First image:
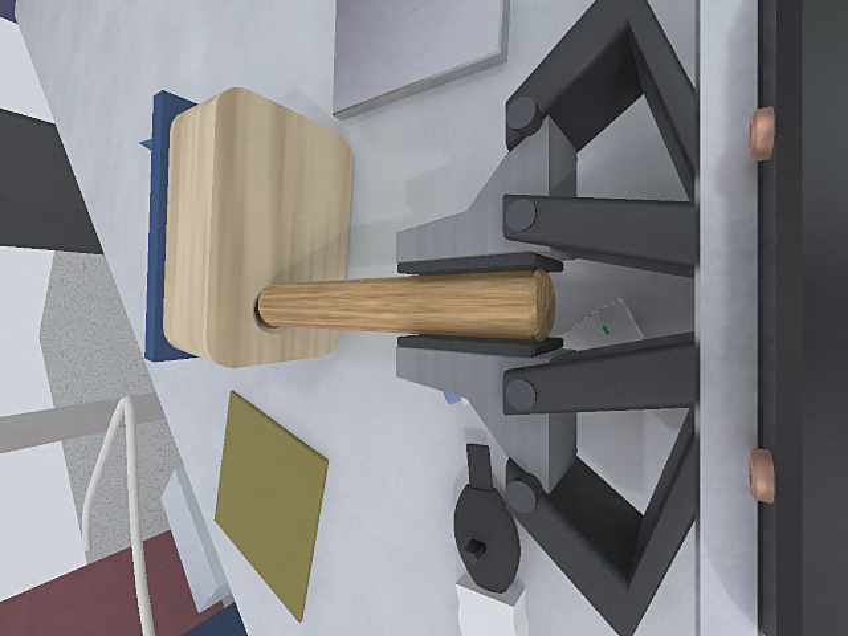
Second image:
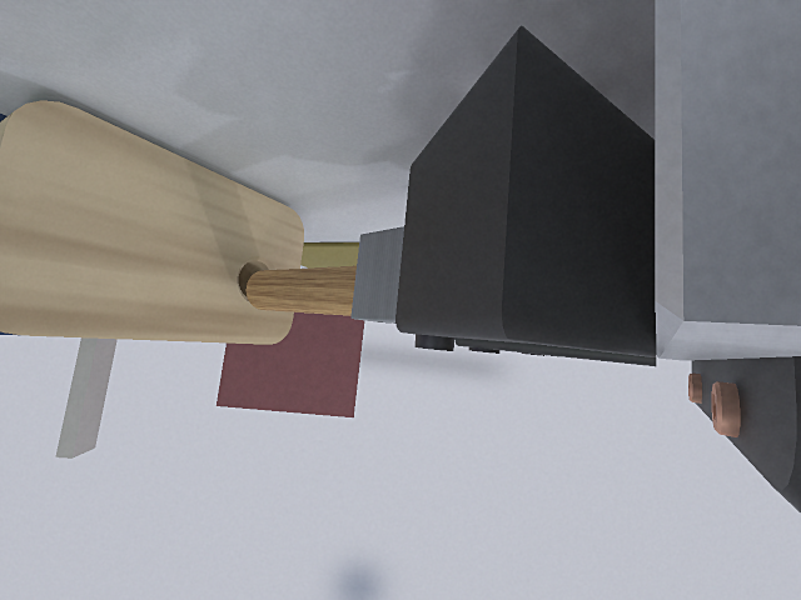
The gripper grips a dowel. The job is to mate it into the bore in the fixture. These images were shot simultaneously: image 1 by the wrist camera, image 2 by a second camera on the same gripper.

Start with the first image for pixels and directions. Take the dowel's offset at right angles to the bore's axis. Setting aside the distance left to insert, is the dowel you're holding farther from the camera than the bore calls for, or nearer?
Nearer

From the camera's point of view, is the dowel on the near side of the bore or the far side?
The near side.
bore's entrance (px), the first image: [276, 308]
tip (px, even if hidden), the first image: [276, 304]
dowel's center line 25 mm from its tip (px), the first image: [333, 304]
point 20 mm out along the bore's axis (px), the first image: [317, 315]
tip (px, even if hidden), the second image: [262, 290]
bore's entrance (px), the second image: [258, 280]
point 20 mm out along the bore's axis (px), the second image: [302, 280]
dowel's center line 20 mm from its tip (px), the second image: [304, 290]
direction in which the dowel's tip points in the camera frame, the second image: [-0.80, 0.00, 0.60]
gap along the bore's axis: 5.0 mm
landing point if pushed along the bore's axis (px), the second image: [252, 289]
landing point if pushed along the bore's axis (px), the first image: [266, 303]

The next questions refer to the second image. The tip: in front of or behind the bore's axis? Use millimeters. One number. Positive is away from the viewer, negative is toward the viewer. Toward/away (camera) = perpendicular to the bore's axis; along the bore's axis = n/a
-2.2

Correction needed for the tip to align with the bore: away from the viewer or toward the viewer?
away
